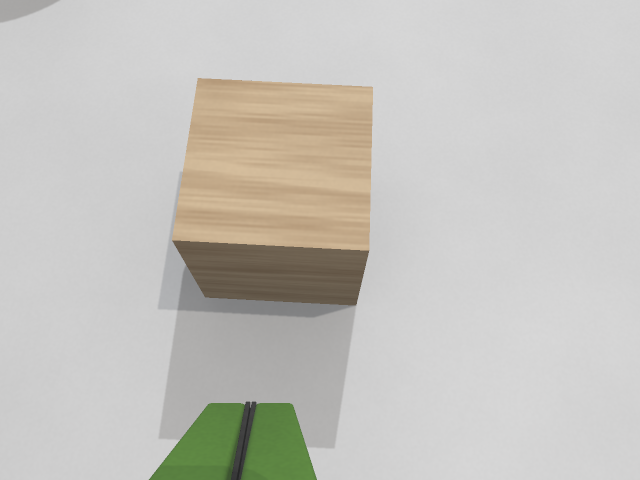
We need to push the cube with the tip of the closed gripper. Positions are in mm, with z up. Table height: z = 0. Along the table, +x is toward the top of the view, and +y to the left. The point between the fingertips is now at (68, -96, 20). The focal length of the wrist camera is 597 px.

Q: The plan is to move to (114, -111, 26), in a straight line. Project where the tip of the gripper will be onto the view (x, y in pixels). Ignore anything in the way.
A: (346, 145)

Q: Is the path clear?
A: No.
